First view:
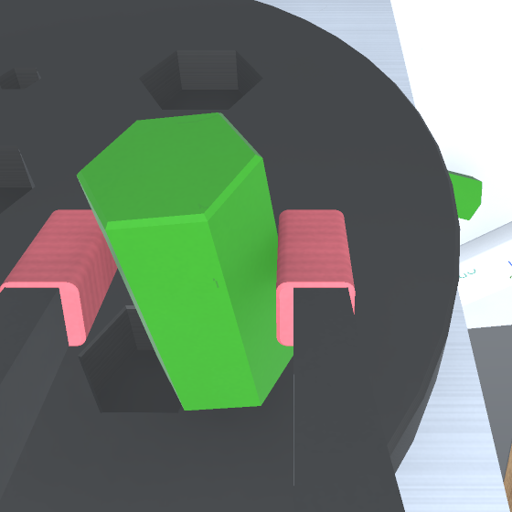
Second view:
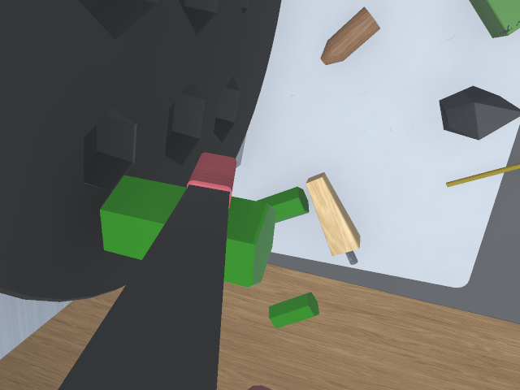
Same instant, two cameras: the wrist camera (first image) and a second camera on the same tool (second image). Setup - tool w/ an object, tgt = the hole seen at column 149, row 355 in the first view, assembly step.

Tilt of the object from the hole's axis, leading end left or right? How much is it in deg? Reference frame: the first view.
6.6 degrees right
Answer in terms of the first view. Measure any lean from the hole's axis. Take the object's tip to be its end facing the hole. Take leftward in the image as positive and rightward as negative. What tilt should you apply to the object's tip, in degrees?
6.6°
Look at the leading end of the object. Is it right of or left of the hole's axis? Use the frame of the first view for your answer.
right
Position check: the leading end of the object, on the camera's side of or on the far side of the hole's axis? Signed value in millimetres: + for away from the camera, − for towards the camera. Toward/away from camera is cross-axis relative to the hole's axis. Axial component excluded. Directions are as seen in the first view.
-10.6
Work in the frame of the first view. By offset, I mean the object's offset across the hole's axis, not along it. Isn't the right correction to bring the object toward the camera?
No
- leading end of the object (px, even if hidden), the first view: (228, 353)
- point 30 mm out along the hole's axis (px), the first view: (126, 260)
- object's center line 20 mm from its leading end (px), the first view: (207, 287)
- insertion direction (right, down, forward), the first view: [0.00, 0.75, 0.67]
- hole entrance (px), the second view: (112, 152)
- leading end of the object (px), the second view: (124, 214)
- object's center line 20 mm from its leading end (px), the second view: (178, 226)
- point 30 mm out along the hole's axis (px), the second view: (193, 177)
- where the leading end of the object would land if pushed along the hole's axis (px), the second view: (99, 205)
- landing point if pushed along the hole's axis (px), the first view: (231, 381)
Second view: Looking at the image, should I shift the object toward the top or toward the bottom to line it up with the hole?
Shift it toward the top of the image.
